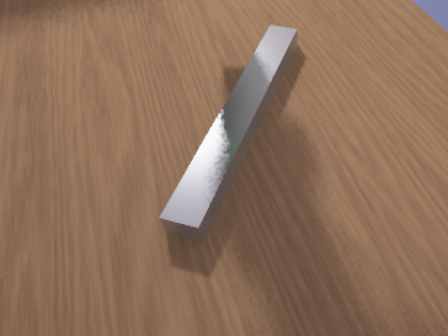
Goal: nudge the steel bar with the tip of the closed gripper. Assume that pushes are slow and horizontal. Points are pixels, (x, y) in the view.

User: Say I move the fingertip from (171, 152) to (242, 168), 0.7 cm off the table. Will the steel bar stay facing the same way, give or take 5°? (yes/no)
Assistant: no
